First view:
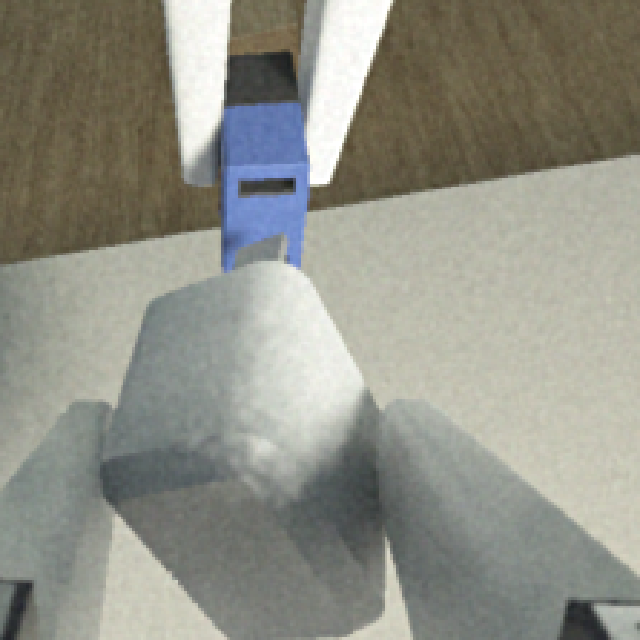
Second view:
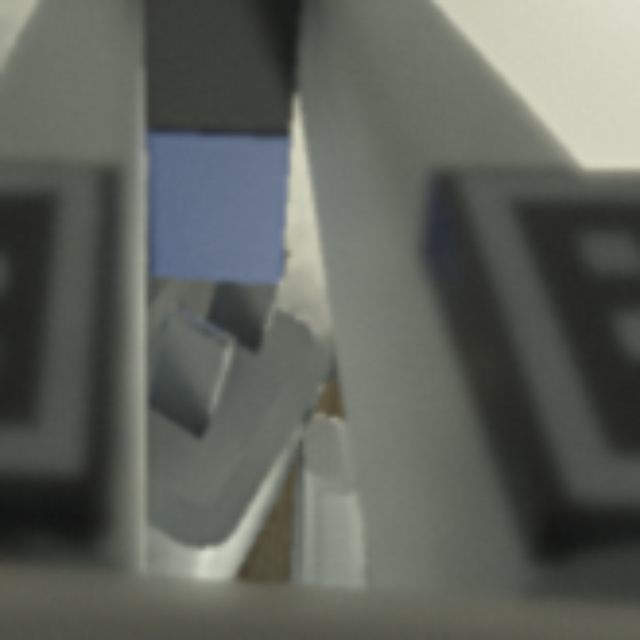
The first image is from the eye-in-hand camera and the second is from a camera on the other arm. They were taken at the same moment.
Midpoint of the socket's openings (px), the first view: [263, 227]
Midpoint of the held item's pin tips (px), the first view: [283, 279]
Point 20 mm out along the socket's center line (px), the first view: [272, 318]
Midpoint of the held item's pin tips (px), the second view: [233, 280]
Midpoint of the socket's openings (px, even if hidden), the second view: [214, 199]
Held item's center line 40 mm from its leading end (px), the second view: [171, 495]
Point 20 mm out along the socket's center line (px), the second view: [211, 338]
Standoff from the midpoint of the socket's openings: 11.5 mm
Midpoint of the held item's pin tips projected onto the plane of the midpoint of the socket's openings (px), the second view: [236, 196]
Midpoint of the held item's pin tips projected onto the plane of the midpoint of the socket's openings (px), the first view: [277, 229]
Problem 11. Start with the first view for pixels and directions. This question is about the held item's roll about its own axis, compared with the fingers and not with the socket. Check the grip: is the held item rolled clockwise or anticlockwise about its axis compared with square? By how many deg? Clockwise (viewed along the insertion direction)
Anticlockwise, 28 degrees
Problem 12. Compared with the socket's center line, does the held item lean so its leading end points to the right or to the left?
Right
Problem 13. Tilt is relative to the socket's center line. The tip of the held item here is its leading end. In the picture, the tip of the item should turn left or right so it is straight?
left
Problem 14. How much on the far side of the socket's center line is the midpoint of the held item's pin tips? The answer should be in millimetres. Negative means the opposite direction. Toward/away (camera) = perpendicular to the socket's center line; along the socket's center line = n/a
0.8
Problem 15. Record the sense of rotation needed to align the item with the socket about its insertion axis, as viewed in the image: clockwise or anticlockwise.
clockwise
